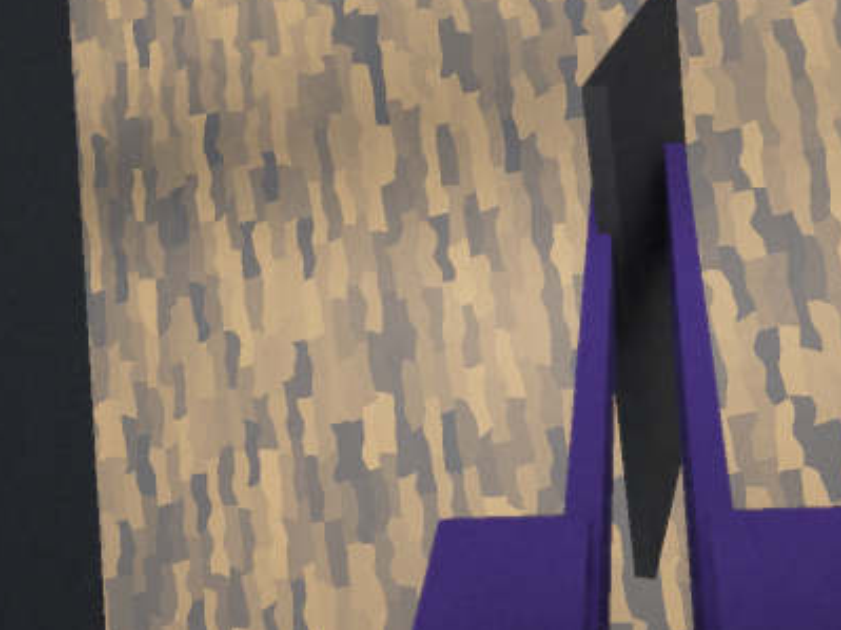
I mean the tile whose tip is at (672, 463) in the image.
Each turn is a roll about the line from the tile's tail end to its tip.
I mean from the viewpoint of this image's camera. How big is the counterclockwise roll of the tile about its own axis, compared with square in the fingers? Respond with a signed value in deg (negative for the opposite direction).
-14
